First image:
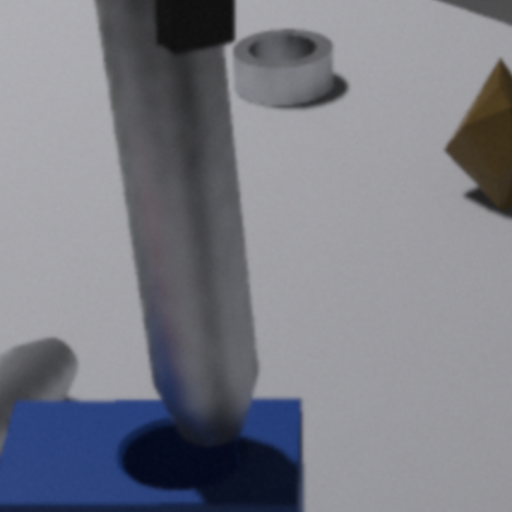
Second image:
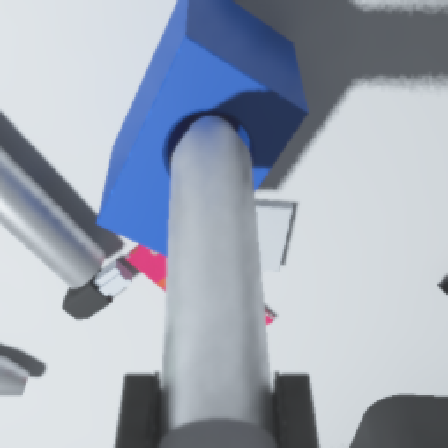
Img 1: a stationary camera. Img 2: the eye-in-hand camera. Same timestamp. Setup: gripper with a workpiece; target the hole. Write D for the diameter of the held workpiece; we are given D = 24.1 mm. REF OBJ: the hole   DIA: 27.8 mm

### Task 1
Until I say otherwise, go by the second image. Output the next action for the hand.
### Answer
Tilt the workpiece's back end 4 degrees to the near side, pivoting on its tip. Move the workpiece 0.0078 m to the far side. Then push it straight in.
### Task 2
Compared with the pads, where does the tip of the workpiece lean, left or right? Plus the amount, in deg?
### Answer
left, 1 degree
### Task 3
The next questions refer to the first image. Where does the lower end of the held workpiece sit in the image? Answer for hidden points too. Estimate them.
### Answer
(212, 425)
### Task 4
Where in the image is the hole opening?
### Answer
(181, 452)
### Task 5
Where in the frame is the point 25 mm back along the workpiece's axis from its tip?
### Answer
(200, 335)
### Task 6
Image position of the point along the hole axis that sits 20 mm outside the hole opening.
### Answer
(176, 379)
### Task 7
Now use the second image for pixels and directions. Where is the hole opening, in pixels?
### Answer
(208, 156)
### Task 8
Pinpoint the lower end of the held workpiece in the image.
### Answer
(211, 140)
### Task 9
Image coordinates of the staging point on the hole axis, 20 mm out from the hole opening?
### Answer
(208, 189)
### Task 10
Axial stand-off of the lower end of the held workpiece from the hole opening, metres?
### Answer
0.0051 m
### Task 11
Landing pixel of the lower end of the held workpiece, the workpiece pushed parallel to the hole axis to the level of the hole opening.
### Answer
(211, 132)
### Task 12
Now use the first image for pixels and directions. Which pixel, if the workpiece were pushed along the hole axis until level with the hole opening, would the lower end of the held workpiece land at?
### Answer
(213, 444)
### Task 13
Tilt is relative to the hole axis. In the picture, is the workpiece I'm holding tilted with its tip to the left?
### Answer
No
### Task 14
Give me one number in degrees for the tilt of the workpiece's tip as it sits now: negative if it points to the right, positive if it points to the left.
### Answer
-3°
